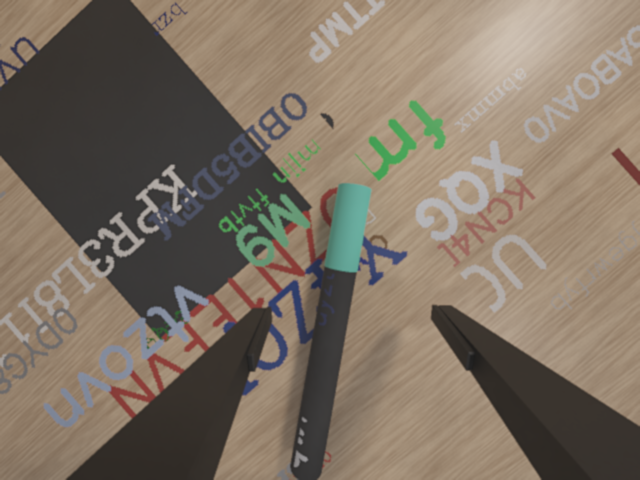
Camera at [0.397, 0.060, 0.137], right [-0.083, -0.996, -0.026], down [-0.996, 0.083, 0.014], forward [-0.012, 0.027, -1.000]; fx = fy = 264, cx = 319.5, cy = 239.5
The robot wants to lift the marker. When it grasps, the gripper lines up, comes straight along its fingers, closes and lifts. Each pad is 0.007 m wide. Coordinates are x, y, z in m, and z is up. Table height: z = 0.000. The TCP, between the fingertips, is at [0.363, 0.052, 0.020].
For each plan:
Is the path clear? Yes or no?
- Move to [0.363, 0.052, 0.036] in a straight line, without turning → Yes
